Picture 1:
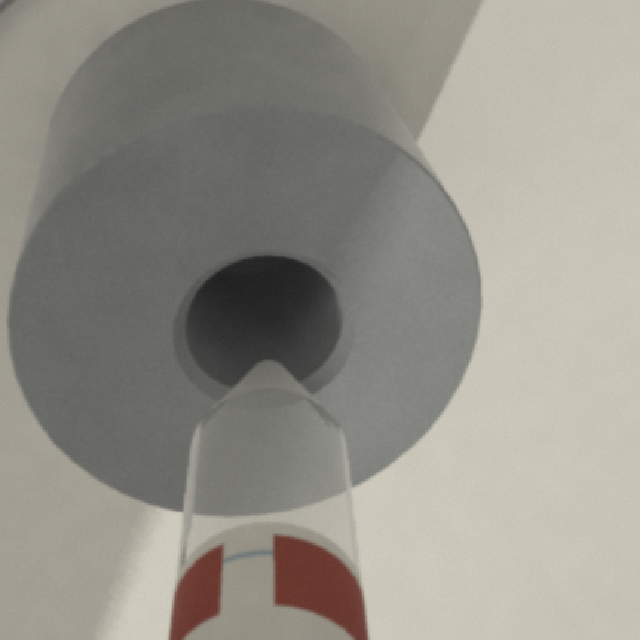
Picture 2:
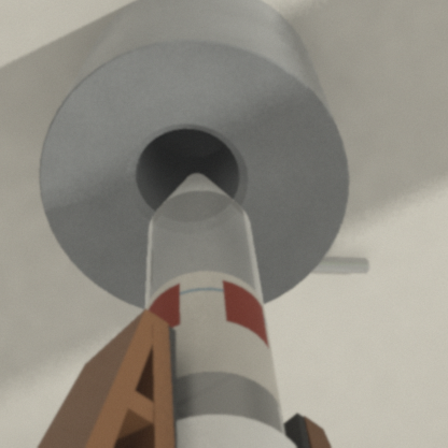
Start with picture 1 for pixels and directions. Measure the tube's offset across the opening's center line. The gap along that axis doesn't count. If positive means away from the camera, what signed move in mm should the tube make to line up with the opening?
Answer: -3.5 mm
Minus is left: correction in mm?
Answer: 0.8 mm
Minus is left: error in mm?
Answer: -0.8 mm
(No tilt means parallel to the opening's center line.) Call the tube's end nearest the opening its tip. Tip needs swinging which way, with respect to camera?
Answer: Toward the camera.
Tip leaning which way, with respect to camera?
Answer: Away from the camera.
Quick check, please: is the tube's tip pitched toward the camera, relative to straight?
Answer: No
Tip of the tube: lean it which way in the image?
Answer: Left
